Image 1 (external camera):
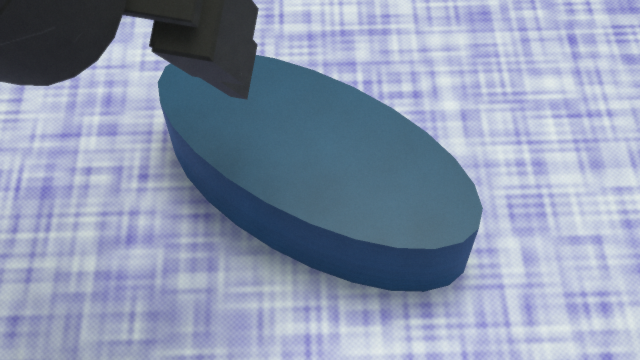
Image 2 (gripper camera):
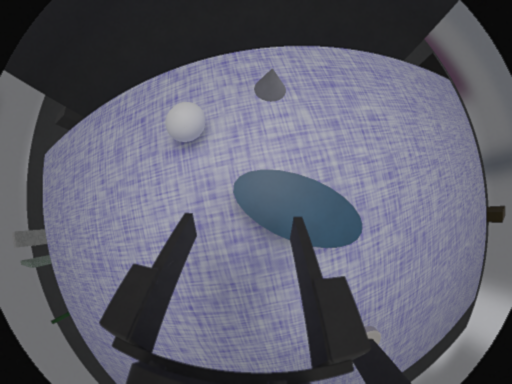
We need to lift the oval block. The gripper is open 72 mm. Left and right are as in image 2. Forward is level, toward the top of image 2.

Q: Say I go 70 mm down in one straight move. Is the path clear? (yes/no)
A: no
